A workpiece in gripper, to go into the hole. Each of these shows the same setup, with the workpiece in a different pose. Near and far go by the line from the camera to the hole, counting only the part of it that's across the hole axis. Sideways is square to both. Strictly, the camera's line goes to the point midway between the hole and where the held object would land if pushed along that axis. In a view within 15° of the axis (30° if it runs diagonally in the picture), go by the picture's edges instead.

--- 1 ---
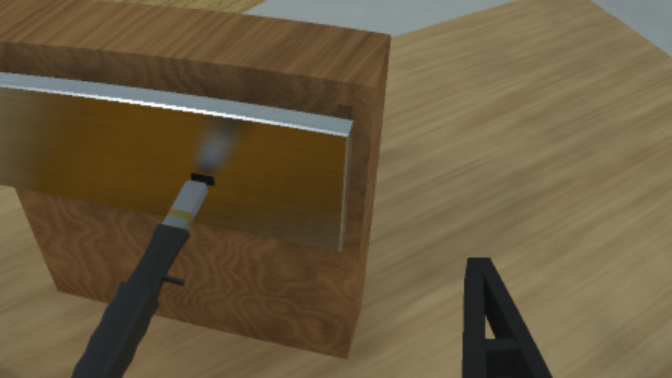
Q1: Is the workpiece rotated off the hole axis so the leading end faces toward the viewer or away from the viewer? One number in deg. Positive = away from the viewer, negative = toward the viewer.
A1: -5.4

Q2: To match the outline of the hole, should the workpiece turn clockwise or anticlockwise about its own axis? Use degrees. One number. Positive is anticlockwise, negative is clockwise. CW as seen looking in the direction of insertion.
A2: -3.7

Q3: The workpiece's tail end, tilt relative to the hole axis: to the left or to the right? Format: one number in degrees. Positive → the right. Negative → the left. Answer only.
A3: -1.5
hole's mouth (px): (202, 179)
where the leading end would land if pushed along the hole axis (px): (202, 176)

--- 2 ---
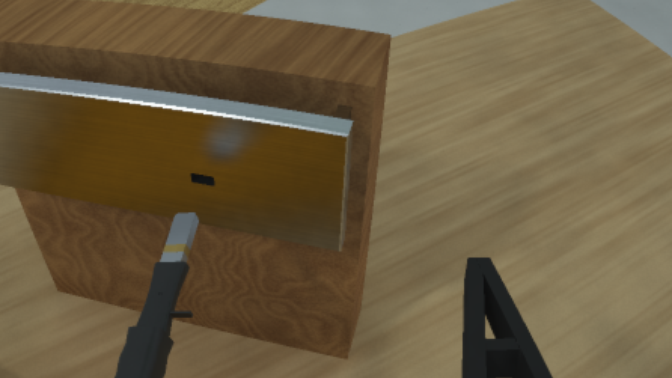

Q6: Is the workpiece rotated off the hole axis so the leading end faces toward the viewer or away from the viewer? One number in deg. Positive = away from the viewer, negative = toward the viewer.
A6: -1.5

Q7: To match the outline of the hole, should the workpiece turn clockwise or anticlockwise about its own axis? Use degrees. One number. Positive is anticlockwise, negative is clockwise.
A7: -15.0

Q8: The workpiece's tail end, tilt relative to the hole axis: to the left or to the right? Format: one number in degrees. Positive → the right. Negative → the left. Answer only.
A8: +7.1
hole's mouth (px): (202, 179)
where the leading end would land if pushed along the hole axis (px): (203, 183)

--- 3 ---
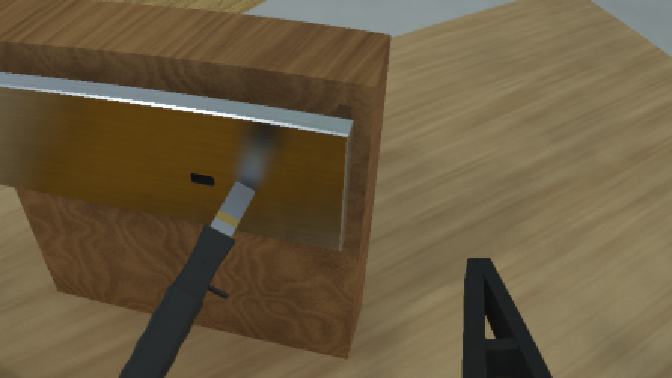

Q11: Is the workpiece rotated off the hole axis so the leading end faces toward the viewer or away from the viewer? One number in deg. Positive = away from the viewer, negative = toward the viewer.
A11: -8.9

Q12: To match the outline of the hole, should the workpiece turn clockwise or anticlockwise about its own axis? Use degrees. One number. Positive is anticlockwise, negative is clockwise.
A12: +21.9

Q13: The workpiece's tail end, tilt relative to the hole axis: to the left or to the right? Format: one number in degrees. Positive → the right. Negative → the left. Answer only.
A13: -4.0
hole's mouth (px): (202, 179)
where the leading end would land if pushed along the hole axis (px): (245, 186)

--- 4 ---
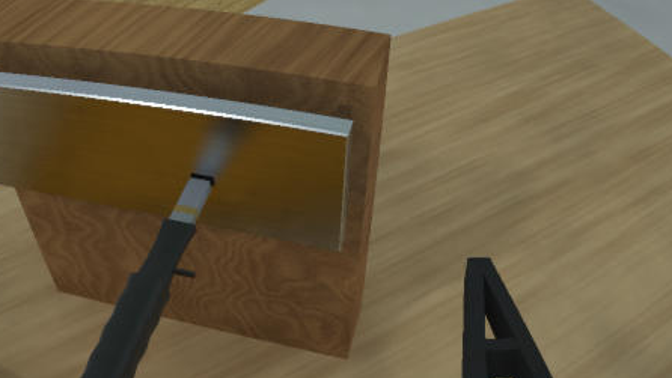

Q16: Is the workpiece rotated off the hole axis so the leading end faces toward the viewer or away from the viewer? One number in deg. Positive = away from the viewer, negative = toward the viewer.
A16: 0.0

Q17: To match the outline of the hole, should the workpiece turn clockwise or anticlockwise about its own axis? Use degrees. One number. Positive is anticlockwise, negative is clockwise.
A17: 0.0

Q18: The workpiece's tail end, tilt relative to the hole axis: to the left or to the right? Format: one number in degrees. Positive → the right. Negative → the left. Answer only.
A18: 0.0
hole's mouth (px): (202, 179)
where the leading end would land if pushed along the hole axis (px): (202, 179)

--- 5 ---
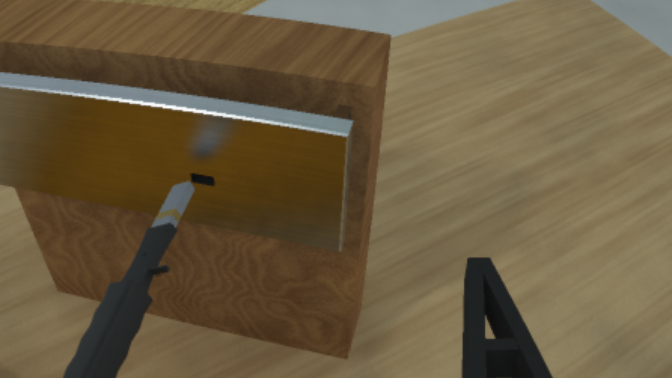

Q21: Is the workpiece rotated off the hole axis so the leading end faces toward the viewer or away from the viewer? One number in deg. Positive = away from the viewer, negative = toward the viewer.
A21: 0.0

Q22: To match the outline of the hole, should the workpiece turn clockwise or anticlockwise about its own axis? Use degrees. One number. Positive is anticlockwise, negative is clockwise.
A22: -30.8

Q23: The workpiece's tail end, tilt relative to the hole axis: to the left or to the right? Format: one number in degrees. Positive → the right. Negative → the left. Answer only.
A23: 0.0
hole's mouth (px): (202, 179)
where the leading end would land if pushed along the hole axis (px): (193, 170)

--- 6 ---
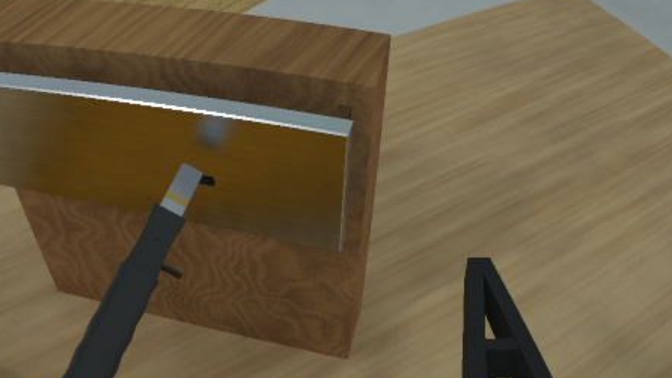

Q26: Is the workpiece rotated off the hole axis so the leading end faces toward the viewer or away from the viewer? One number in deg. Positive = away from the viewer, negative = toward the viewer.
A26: 0.0

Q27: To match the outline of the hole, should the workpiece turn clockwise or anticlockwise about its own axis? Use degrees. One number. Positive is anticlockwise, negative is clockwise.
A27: +26.6

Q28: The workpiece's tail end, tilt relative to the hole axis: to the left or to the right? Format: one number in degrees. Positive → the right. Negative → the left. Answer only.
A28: -0.1
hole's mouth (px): (202, 179)
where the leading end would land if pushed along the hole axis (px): (199, 156)

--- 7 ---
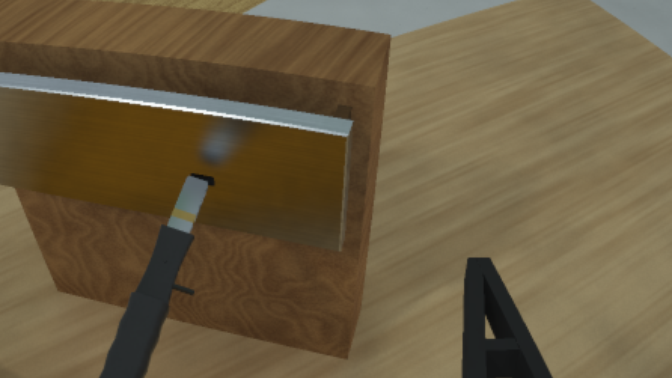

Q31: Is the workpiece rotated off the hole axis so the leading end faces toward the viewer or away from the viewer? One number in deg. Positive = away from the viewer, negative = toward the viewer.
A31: -10.8

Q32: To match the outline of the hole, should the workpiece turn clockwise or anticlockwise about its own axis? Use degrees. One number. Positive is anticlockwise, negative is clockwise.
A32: +14.7

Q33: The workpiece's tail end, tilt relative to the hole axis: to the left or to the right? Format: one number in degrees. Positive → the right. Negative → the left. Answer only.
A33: +4.2
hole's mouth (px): (202, 179)
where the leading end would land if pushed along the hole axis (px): (203, 170)

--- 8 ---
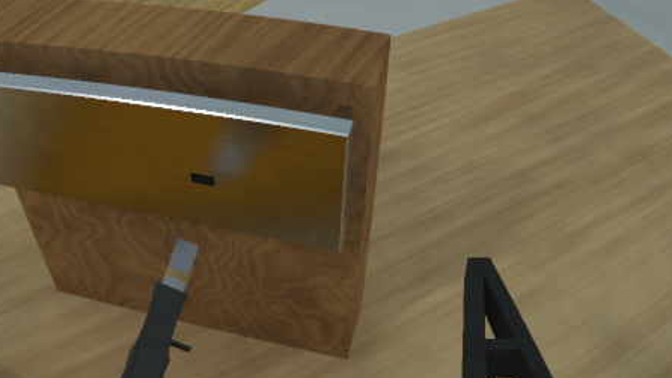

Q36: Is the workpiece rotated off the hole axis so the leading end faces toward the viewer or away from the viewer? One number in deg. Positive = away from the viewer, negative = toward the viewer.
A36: +2.0

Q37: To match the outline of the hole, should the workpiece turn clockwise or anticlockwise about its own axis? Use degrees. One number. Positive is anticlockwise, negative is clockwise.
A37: +24.8

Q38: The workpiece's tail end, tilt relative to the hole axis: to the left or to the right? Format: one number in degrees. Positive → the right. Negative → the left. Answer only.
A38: +4.8
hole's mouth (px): (202, 179)
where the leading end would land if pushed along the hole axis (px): (204, 207)
